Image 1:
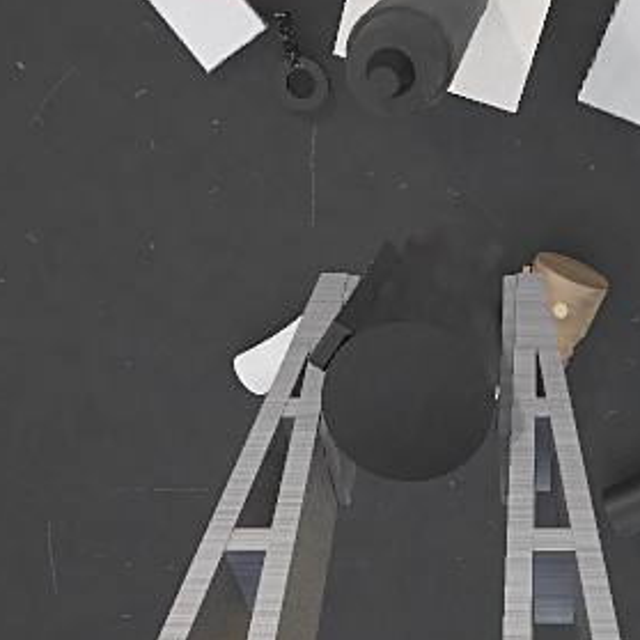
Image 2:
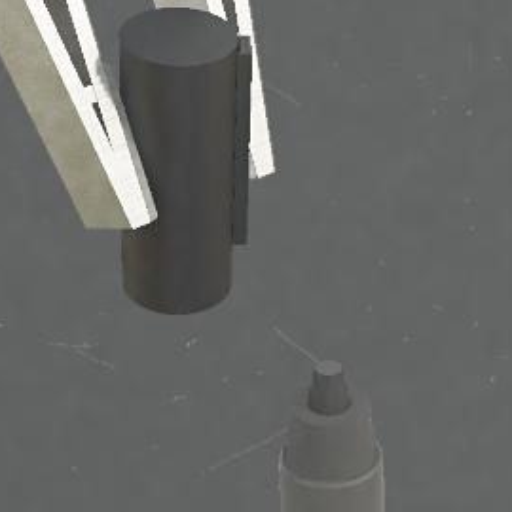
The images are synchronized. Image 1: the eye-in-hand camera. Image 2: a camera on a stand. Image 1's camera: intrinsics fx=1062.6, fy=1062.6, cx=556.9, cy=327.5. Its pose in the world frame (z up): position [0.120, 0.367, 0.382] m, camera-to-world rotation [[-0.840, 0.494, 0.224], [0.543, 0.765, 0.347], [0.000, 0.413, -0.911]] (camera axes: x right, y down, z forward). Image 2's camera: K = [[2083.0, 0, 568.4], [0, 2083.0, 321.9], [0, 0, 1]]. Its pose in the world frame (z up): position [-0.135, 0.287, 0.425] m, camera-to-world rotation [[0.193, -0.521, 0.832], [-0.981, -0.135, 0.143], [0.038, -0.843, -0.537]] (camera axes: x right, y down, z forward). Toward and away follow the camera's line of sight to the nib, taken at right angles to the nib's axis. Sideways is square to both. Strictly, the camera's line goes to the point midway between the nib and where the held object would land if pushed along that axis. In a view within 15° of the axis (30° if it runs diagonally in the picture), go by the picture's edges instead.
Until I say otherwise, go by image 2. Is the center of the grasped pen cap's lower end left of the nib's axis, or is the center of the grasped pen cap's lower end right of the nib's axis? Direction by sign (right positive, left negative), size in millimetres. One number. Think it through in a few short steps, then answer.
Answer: Leading end at (177, 283), nib at (328, 367)
Gap along the axis ≈ 8.1 mm
Pushed straight on, it lands at (180, 321)
Its miss has a component of 145.8 px left
Scale that way ≈ 5.6 px/mm
Offset = 145.8 / 5.6 = 26.0 mm
Final answer: -26.0
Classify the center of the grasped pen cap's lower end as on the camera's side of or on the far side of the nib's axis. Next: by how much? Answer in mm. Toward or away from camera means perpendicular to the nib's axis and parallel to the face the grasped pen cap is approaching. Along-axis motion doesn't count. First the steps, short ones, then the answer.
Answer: Image 2: leading end at (177, 283), nib at (328, 367)
Image 1: leading end at (450, 282), nib at (383, 82)
Let g be the gap along the axis, d the offset away from image 2's camera, and s the offset to the right in image 2
s ≈ -26.0 mm
In image 2 it looks 16.1 mm out along the axis: 0.83 g + 0.56 d + 0.02 s = 16.1
In image 1 it looks 18.6 mm out along the axis: 0.25 g + 0.97 d + 0.03 s = 18.6
Solving: g = 7.9 mm, d = 17.9 mm
Final answer: 17.9 mm to the far side
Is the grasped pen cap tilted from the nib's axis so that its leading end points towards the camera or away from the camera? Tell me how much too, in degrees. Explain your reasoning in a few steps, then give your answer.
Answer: If it were straight, the grasped pen cap would be seen about 59° from end-on
It's seen about 54° from end-on
Its back end leans 59 - 54 = 5° towards the camera, so its leading end points away from the camera
Final answer: 5° away
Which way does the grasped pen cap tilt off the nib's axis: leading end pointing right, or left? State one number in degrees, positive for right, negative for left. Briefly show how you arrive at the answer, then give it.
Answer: Leading end at (177, 283)
50 mm back along its center line: (178, 41)
If it were straight, that would be at (158, 29)
The difference has a component of 20.5 px right
At about 6.07 px/mm, that's 20.5 / 6.07 = 3.4 mm
Its back end leans asin(3.4 / 50) = 4° that way, so its leading end points left
Final answer: -4
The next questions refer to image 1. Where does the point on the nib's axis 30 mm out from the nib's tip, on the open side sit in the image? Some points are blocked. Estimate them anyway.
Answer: (348, 129)
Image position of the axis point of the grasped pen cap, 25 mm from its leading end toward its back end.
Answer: (433, 331)
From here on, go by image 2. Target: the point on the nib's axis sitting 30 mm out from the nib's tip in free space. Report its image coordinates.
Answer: (324, 221)
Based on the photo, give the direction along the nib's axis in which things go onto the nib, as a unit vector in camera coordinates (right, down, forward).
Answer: [-0.04, 0.84, 0.54]
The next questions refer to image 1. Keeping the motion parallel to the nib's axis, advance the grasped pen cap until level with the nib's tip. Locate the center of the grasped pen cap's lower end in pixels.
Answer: (455, 264)
